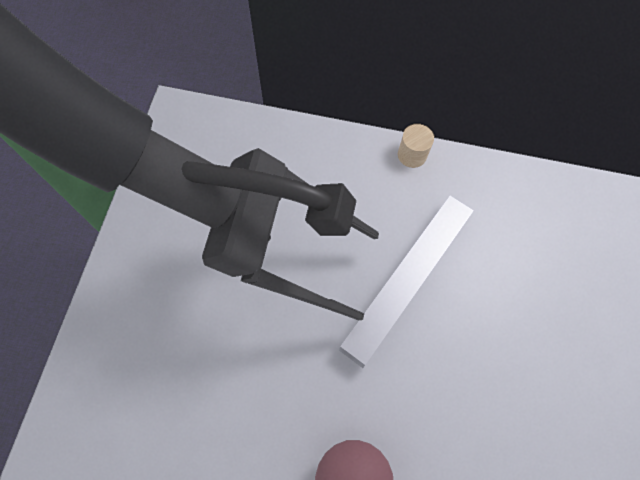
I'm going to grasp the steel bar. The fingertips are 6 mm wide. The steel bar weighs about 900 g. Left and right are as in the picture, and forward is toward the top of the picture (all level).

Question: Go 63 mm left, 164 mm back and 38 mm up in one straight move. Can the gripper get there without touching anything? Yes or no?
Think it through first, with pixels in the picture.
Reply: Path of the gripper's tip: [369, 275] to [295, 476]
Height above the table: 37 mm to 75 mm
Nothing is in the way.
Answer: Yes
